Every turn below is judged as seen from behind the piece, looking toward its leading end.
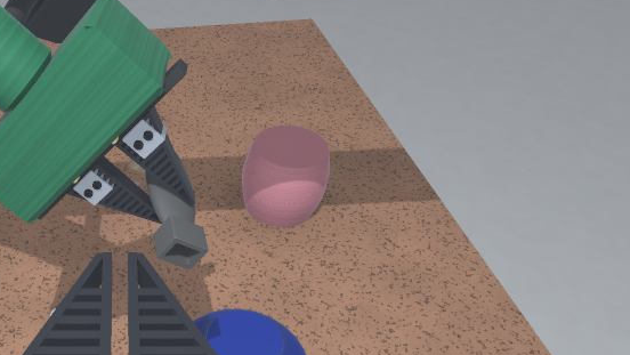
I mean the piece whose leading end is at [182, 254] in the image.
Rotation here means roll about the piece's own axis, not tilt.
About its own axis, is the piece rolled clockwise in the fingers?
yes
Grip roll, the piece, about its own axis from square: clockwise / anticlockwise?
clockwise
